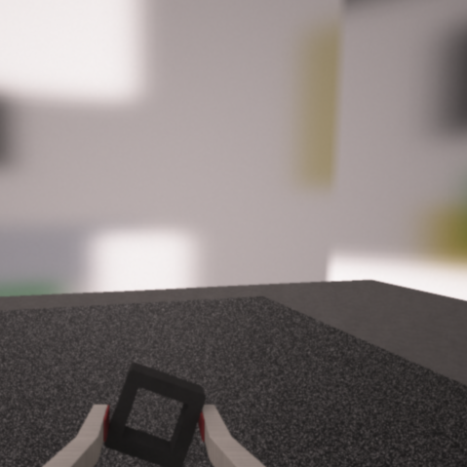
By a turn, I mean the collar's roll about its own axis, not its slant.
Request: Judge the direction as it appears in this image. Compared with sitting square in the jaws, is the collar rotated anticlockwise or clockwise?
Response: Clockwise
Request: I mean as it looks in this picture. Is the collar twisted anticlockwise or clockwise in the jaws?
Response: Clockwise
